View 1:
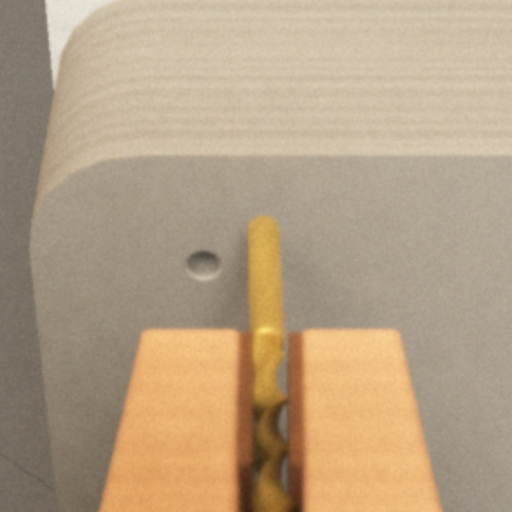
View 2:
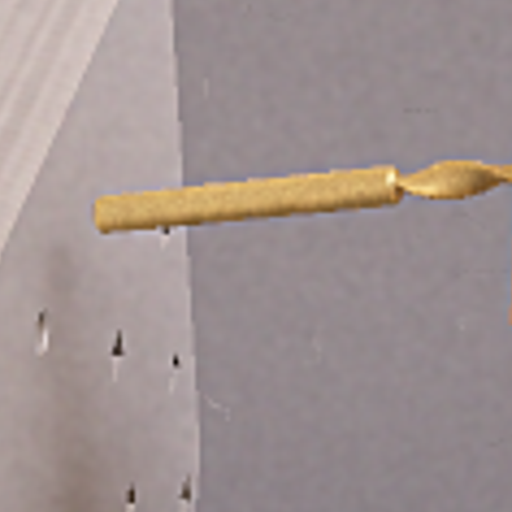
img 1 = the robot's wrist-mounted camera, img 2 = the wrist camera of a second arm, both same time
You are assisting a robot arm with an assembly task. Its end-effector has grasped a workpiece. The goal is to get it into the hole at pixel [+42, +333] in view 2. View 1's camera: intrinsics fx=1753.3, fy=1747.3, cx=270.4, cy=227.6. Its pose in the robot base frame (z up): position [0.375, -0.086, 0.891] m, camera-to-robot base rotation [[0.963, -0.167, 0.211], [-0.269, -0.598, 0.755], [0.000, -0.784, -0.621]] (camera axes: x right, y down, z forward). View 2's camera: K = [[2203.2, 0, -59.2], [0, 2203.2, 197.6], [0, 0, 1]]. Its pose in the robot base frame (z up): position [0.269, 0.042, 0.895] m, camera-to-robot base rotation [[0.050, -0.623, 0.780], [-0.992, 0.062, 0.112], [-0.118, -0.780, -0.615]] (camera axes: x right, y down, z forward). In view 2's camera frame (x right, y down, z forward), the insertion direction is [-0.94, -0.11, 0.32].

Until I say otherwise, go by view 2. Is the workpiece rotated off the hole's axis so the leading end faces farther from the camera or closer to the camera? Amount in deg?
9° farther
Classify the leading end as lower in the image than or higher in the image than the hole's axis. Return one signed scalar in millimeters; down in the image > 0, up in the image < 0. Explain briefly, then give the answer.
Leading end at [98, 215], hole at [42, 333]
Gap along the axis ≈ 3.8 mm
Pushed straight in, it lands at [55, 210]
Its miss has a component of 123.6 px up in the image
Scale that way ≈ 11.95 px/mm
Offset = 123.6 / 11.95 = 10.3 mm
Answer: -10.3
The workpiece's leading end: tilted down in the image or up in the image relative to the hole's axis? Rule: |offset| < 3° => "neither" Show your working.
Leading end at [98, 215]
30 mm back along its center line: [457, 179]
If it were straight, that would be at [466, 257]
The difference has a component of 74.1 px up in the image
At about 12.83 px/mm, that's 74.1 / 12.83 = 5.8 mm
Its rear end leans asin(5.8 / 30) = 11° that way, so its leading end points down in the image
Answer: down
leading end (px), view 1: [263, 228]
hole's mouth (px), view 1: [203, 265]
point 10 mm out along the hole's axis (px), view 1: [200, 328]
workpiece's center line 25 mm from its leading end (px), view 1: [267, 343]
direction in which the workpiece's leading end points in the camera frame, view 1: [-0.02, -0.41, 0.91]
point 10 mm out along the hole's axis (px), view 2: [158, 348]
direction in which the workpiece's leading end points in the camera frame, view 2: [-0.89, 0.10, 0.45]
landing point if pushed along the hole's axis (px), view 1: [263, 205]
